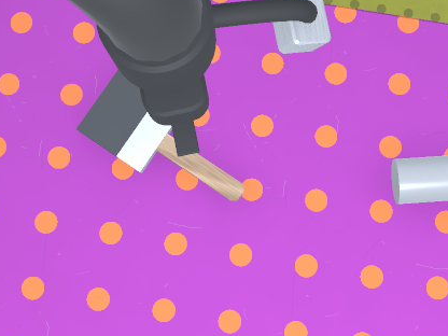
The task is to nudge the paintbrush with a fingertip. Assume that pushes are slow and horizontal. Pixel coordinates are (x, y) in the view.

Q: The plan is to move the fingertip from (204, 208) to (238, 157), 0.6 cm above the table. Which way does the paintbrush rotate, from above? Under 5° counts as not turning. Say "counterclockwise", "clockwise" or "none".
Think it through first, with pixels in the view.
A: In the view, it goes mostly up.
The center of mass is at (152, 135).
The push's line passes right of the center of mass.
Pushing up, right of the center of mass, turns it counterclockwise.
Answer: counterclockwise
